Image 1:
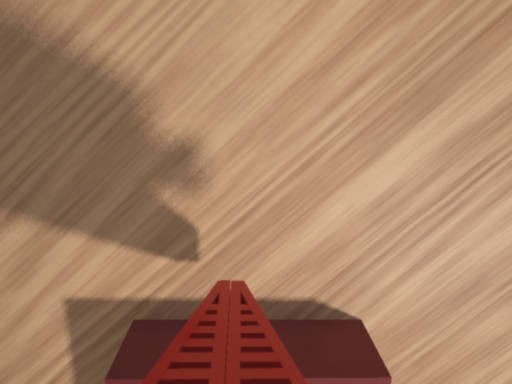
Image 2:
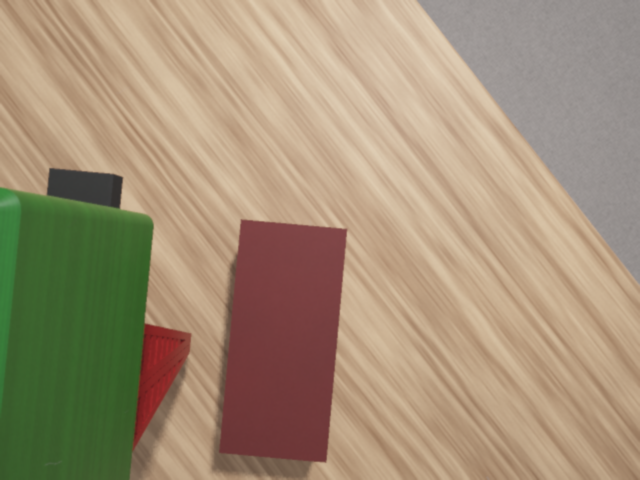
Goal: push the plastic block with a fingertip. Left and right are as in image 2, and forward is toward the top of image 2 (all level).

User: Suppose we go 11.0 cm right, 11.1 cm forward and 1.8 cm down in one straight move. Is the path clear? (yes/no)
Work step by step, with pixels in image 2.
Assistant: Path of the gripper's tip: [175, 341] to [413, 105]
Height above the table: 2.6 cm to 0.8 cm
After 3.0 cm, a finger hits the plastic block at [234, 292].
Answer: no
